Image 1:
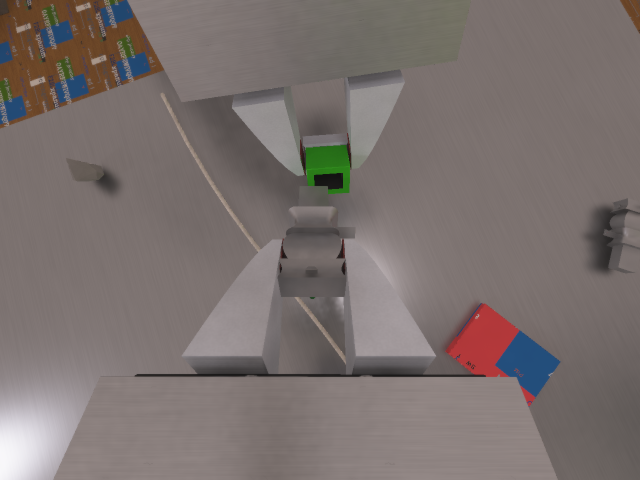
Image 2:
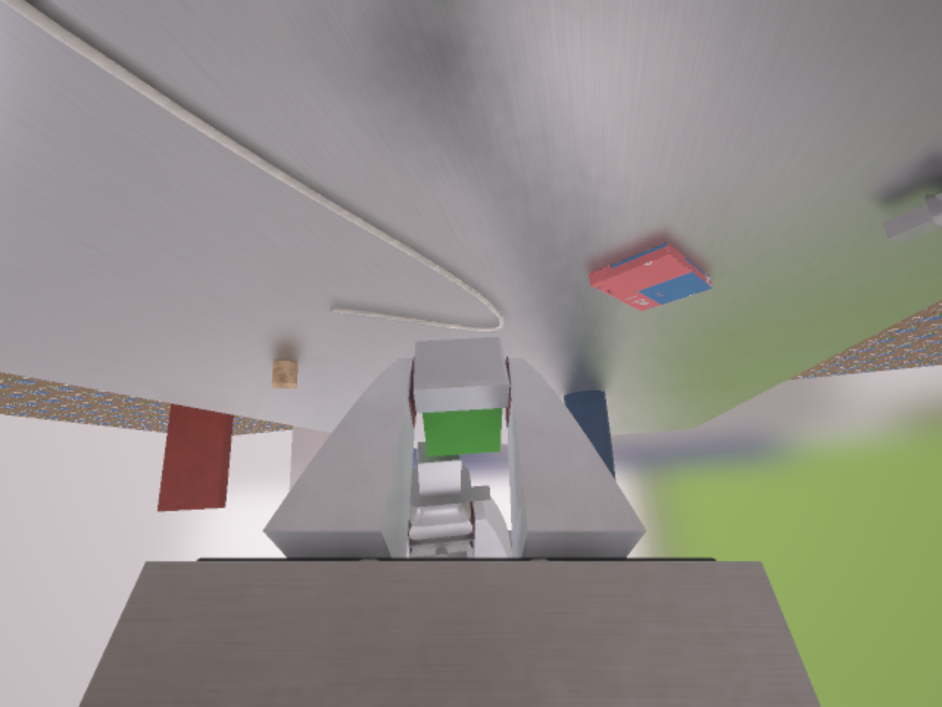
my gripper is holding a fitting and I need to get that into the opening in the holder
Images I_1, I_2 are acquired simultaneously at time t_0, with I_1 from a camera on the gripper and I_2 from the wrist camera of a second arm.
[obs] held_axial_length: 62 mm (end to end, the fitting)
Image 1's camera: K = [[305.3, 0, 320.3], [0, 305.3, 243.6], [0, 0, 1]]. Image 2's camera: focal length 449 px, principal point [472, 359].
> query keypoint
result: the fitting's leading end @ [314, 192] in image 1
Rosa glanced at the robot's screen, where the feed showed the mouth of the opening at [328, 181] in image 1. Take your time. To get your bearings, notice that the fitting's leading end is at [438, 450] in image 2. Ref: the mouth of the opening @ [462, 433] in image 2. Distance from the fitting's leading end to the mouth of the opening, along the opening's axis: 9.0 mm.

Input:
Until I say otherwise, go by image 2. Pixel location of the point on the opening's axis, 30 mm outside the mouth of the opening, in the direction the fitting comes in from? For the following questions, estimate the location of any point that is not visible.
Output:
[464, 483]
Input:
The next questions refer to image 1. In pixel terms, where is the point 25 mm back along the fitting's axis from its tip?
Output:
[313, 224]
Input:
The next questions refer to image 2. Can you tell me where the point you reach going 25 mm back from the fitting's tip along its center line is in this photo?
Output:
[439, 490]
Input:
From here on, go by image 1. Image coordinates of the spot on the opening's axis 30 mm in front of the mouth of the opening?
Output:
[332, 218]
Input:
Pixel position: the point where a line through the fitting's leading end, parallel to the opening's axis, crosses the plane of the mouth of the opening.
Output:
[313, 182]
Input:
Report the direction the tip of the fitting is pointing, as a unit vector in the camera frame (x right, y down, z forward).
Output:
[0.00, -0.75, 0.66]
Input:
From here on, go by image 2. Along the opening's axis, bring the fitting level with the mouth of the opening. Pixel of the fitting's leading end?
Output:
[437, 434]
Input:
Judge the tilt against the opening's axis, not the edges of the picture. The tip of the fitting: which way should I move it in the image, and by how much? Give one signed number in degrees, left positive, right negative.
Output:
3°
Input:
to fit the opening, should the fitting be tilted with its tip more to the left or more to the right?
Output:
left
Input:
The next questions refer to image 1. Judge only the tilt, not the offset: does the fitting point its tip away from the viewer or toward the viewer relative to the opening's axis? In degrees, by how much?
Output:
0 deg
